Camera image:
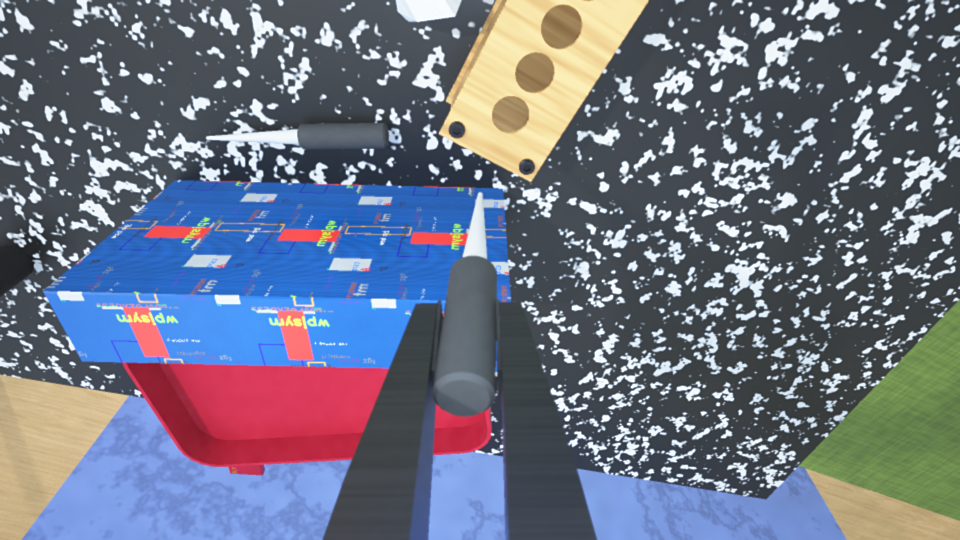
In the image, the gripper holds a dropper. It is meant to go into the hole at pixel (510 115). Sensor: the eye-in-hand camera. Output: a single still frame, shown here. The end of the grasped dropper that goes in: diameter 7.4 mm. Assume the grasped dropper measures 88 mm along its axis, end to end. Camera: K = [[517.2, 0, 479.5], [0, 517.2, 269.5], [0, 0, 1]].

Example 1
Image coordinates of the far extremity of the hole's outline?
(511, 133)

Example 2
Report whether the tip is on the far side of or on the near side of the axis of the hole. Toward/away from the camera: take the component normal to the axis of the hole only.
Far side

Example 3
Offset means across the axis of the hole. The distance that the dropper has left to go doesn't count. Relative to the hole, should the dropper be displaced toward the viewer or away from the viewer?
Toward the viewer

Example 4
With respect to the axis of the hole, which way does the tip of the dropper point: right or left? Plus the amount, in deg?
Right, 2°

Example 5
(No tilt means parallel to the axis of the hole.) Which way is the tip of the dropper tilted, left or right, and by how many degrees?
Right, 2 degrees

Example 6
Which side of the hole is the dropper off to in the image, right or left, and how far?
Left, 12.5 mm

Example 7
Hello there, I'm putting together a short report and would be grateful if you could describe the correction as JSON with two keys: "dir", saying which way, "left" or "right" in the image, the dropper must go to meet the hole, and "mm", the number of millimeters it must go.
{"dir": "right", "mm": 12.5}

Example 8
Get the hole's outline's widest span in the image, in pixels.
38 px

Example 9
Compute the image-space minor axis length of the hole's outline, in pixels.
37 px

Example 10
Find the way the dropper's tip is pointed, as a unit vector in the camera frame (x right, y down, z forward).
[0.04, -0.56, 0.83]

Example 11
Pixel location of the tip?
(480, 194)

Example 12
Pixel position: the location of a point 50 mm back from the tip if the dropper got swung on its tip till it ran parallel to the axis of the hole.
(479, 281)
